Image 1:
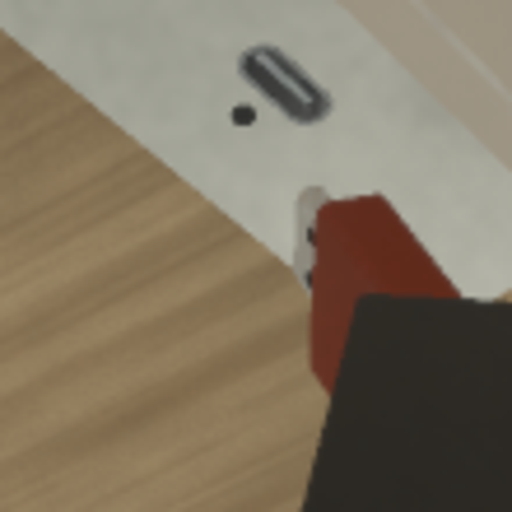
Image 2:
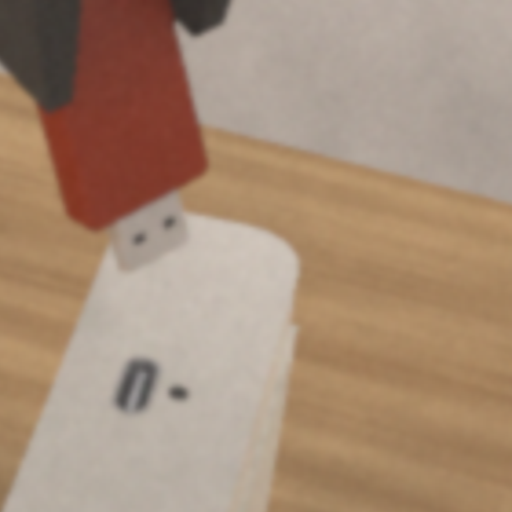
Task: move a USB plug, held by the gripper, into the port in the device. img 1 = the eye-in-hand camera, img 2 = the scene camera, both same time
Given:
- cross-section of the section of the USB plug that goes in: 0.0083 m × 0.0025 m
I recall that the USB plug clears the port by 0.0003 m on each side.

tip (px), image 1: (309, 231)
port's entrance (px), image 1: (285, 85)
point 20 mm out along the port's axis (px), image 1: (313, 261)
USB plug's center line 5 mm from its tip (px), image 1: (333, 266)
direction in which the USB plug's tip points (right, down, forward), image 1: [-0.40, -0.56, 0.73]
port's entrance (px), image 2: (136, 385)
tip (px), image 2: (154, 254)
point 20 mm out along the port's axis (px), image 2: (157, 228)
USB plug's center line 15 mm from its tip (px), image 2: (121, 125)
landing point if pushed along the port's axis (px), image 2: (137, 384)
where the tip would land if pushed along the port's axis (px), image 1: (286, 86)
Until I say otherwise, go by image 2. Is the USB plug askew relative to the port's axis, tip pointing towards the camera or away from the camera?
towards
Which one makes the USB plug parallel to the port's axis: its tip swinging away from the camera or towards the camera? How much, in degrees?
3 deg away
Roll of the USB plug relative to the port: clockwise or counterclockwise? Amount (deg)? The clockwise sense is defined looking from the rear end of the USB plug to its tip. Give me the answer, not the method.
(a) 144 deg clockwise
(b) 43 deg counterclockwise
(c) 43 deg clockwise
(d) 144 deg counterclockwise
c
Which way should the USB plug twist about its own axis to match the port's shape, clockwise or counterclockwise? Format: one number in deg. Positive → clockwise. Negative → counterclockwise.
-43
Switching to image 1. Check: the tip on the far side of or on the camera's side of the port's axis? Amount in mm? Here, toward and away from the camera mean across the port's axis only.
0.2 mm to the far side
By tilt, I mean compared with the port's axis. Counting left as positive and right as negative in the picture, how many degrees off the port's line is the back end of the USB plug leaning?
-16°
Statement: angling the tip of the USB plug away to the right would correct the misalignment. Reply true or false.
true
